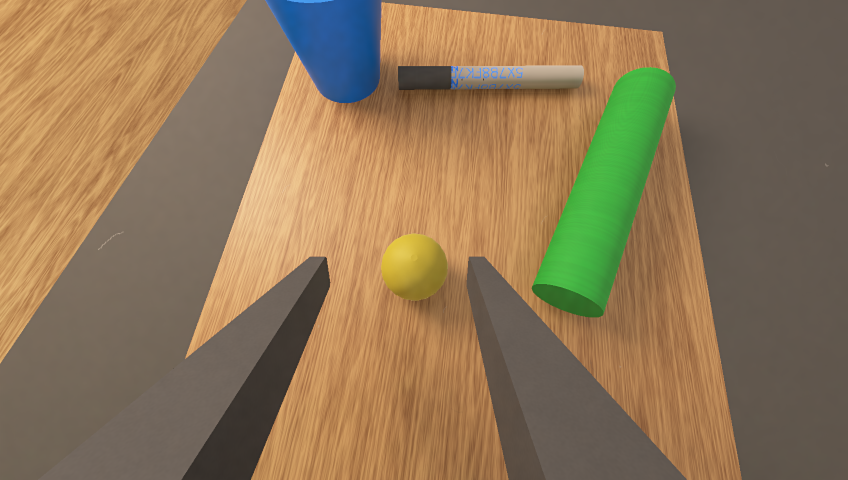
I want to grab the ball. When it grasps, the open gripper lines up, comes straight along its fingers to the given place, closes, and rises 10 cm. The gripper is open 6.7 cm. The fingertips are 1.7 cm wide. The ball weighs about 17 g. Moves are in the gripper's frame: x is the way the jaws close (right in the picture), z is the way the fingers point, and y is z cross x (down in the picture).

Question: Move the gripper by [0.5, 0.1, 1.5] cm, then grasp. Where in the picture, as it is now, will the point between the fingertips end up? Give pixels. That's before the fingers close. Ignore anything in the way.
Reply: [409, 257]

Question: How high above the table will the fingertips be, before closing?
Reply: 3.5 cm

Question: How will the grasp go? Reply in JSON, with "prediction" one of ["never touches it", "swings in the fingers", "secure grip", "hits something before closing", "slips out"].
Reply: {"prediction": "slips out"}
